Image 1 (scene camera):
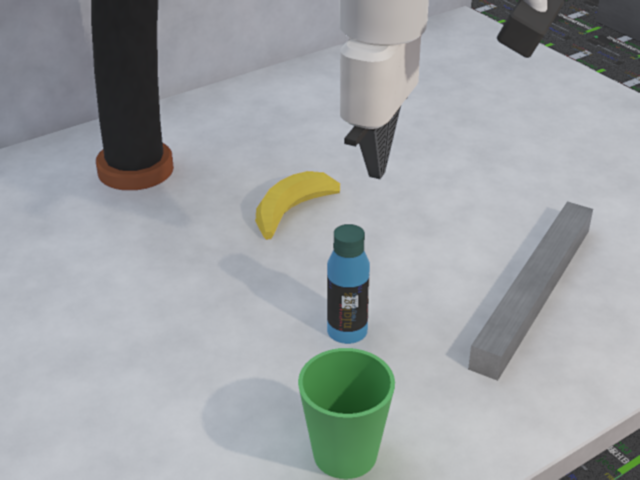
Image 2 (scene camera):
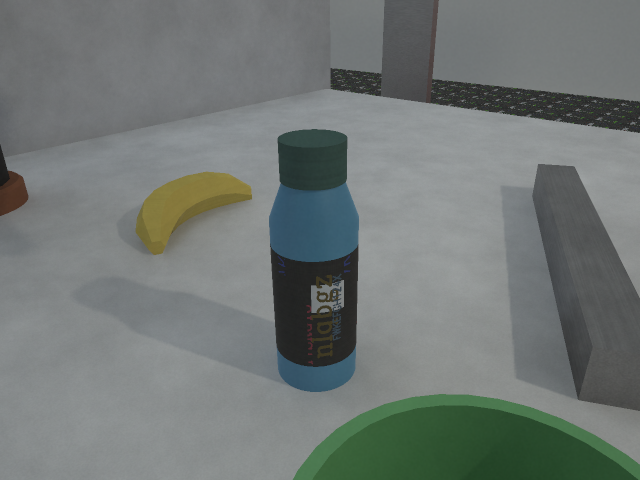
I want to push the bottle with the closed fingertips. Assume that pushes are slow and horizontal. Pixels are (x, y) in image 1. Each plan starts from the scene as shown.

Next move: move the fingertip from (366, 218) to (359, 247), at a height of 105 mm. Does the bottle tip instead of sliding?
Yes.

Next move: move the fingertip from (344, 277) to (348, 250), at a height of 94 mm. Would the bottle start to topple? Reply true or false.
true
